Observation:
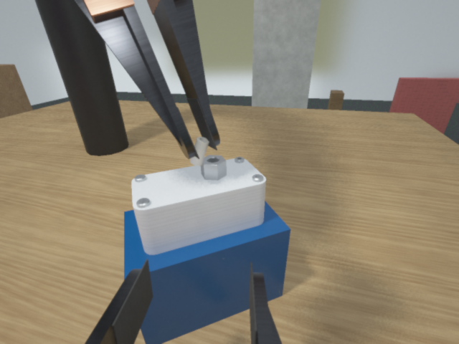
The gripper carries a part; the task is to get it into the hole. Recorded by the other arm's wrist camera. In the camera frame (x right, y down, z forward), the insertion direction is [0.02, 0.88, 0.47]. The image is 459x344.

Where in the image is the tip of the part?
[196, 162]
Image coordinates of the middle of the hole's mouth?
[213, 159]
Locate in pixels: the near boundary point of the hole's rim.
[213, 162]
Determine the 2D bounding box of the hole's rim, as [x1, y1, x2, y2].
[207, 157, 218, 162]
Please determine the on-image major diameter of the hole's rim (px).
12
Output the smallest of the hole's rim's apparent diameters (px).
5
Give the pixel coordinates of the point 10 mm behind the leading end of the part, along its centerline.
[200, 148]
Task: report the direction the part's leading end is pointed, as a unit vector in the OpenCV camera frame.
[-0.33, 0.82, 0.48]
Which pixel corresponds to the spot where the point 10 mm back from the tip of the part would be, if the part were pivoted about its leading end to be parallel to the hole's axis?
[194, 147]
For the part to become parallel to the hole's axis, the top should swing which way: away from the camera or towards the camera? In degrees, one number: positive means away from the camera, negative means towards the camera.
5
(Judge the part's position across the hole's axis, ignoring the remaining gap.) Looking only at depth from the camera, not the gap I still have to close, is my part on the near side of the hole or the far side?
It's on the near side.
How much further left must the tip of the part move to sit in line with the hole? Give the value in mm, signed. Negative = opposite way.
-10
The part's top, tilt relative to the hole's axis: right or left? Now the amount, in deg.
20° right
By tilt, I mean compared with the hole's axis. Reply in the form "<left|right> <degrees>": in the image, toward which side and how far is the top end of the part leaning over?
right 20
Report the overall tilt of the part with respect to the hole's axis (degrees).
20
